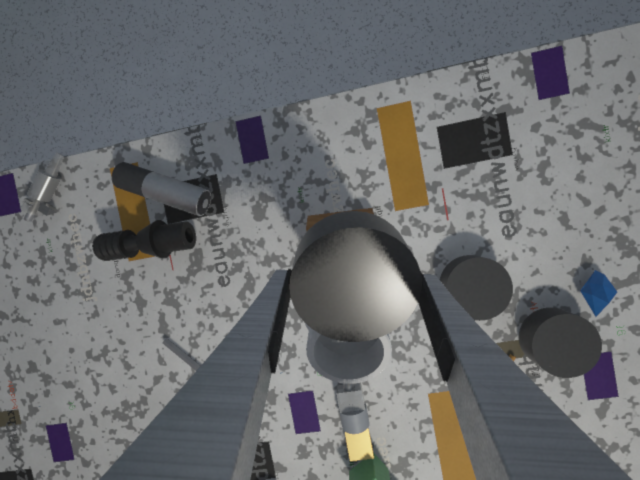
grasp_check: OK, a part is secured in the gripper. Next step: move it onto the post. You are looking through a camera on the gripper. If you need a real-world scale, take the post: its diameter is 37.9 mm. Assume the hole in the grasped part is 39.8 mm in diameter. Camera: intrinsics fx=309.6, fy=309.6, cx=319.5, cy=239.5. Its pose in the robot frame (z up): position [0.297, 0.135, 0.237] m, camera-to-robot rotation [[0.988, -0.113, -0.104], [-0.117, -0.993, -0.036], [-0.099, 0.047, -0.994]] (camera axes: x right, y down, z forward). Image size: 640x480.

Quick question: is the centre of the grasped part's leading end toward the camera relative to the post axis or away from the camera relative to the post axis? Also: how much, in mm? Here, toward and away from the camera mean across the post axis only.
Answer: 43.7 mm toward
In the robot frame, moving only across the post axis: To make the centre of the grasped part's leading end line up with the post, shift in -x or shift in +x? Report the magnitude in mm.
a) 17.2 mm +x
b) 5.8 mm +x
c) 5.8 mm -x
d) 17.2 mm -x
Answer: c
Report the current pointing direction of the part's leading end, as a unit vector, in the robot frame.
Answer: [-0.04, 0.34, -0.94]
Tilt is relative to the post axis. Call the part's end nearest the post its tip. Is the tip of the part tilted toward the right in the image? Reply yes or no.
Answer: no
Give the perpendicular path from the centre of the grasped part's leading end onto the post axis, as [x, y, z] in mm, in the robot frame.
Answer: [-5.8, -40.9, -14.8]
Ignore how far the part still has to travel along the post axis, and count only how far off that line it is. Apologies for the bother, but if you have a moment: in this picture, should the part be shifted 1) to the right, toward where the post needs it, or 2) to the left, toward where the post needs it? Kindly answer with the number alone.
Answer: 2
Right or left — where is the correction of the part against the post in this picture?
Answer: Left
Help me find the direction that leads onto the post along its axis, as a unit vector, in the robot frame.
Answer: [0.00, 0.34, -0.94]
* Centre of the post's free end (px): x=348, y=353
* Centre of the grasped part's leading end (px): x=351, y=265
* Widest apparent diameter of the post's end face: 82 px
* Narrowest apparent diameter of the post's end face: 64 px
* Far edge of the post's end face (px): x=350, y=383
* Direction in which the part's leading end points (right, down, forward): [0.02, -0.38, 0.92]
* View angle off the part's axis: 28°
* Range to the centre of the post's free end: 14.6 cm
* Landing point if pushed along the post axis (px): x=351, y=264
